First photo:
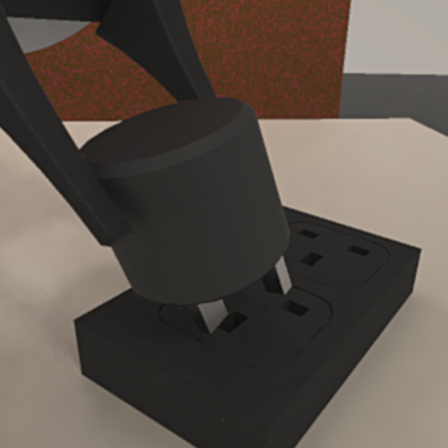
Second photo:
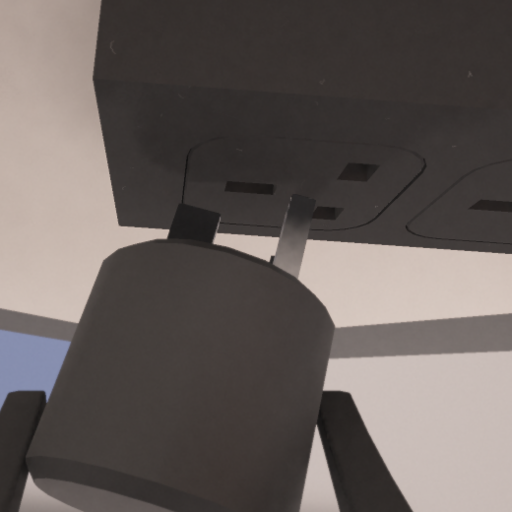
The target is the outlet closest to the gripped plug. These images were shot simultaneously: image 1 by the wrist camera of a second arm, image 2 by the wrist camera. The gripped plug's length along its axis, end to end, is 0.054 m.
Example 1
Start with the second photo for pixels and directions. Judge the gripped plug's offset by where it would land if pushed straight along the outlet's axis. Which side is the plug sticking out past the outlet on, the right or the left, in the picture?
left
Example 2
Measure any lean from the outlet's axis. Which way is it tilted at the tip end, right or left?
right
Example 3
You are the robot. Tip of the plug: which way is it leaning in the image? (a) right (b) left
a
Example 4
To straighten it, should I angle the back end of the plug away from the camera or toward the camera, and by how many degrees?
Away from the camera, 14.4 degrees
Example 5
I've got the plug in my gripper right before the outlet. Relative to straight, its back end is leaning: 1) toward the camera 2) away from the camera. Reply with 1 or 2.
1
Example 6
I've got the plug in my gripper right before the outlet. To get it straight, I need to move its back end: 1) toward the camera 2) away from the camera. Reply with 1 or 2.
2
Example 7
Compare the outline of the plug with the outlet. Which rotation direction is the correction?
Clockwise
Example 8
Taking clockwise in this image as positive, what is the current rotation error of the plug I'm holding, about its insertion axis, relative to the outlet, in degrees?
-1.8°
